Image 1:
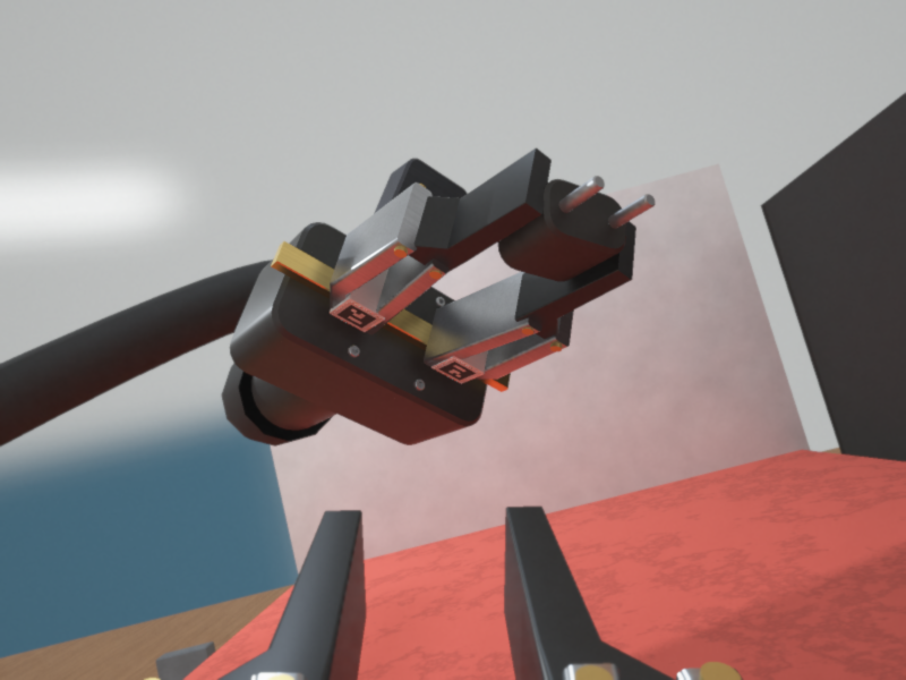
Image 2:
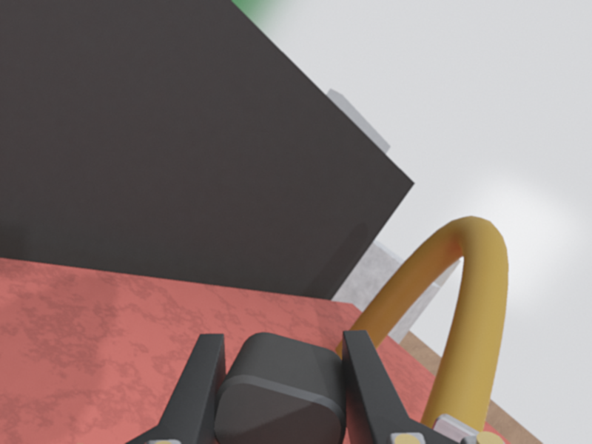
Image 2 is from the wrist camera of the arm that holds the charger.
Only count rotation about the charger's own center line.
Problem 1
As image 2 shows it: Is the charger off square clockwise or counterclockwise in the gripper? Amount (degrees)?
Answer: clockwise, 14°
